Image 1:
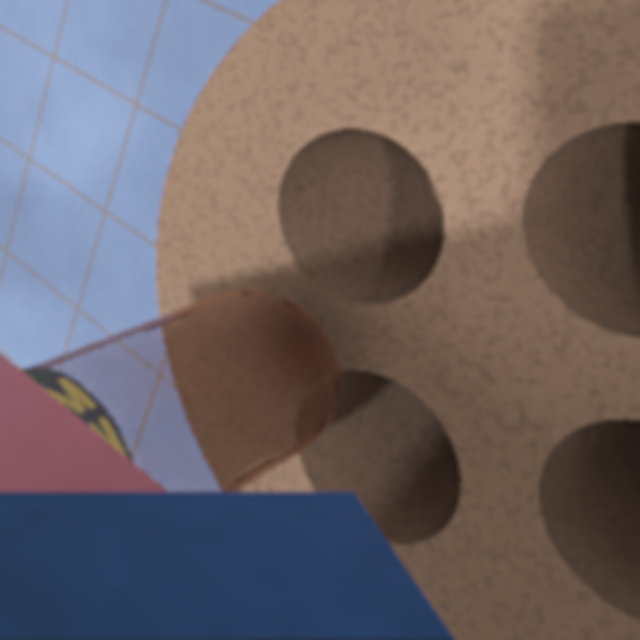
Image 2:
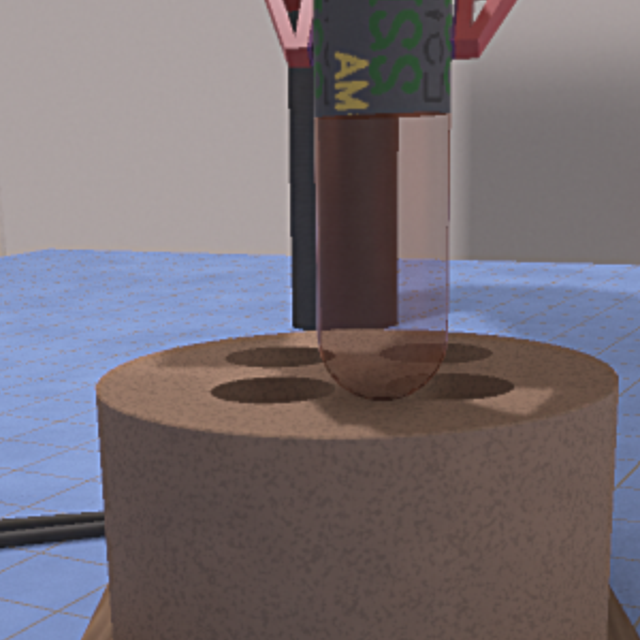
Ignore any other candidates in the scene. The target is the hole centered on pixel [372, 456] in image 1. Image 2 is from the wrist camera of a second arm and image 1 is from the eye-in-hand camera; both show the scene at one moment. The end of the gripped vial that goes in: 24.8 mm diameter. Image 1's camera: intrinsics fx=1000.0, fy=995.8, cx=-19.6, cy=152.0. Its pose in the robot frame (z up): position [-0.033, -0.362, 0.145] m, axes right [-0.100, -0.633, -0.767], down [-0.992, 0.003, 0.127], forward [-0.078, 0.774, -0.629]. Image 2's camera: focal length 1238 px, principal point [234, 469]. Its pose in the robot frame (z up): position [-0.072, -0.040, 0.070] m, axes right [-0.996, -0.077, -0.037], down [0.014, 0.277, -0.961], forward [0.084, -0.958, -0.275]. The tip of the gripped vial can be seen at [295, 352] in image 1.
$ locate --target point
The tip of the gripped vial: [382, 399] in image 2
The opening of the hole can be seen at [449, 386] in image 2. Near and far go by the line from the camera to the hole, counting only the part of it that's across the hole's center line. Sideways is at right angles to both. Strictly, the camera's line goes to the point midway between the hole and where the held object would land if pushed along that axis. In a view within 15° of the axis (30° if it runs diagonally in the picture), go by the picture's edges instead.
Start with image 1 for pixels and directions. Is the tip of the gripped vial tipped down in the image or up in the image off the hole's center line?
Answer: up
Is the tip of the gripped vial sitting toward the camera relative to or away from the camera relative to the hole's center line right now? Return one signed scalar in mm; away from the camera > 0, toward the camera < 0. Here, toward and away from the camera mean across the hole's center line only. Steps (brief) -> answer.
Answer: Image 1: tip at [295, 352], hole at [372, 456]
Image 2: tip at [382, 399], hole at [449, 386]
Let g be the gap along the axis, d the offset away from image 1's camera, and s the offset downward in image 1
s ≈ -17.8 mm
In image 1 it looks 0.6 mm out along the axis: 0.6 g + 0.79 d + 0.07 s = 0.6
In image 2 it looks -2.5 mm out along the axis: 0.98 g - 0.17 d + 0.13 s = -2.5
Solving: g = 0.2 mm, d = 2.2 mm
Answer: 2.2
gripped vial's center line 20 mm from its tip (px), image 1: [218, 390]
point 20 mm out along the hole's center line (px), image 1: [294, 503]
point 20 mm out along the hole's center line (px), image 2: [450, 286]
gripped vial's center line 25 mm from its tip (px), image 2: [382, 267]
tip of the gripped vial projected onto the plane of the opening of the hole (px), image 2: [382, 400]
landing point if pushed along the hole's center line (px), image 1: [296, 352]
